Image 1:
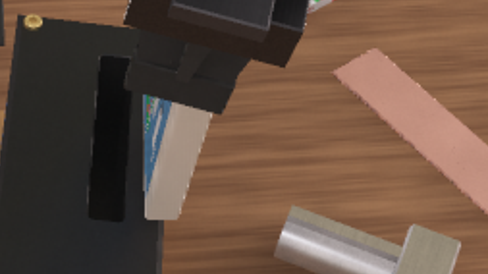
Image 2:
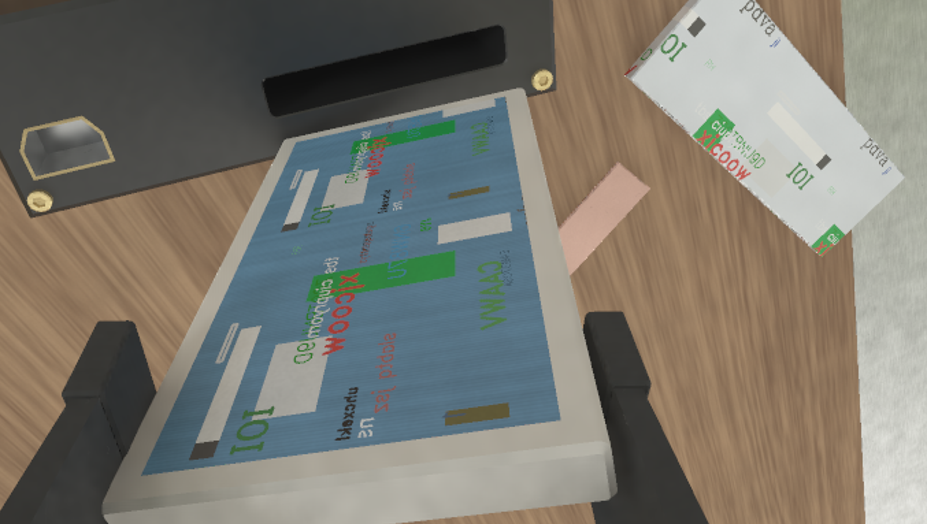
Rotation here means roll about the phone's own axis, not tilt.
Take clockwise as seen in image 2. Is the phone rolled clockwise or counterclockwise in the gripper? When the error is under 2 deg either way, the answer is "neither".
counterclockwise
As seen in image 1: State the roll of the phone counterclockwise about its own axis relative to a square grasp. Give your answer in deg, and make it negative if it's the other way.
13.4
